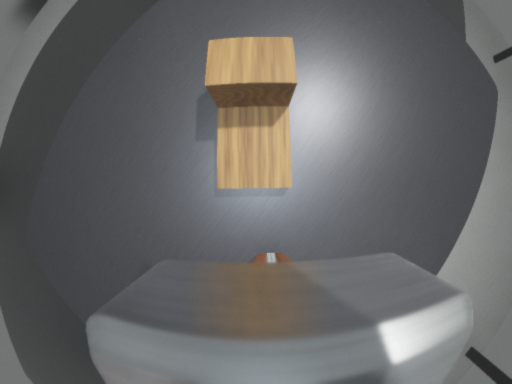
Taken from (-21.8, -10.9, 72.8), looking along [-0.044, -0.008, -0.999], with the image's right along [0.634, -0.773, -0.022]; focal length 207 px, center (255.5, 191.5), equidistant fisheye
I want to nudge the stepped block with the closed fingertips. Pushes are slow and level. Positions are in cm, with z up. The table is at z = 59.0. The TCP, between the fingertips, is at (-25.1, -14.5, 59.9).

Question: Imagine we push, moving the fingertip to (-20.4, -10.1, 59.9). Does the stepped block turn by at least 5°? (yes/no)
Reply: no

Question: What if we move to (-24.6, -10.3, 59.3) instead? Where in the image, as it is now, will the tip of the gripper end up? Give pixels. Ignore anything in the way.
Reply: (226, 210)
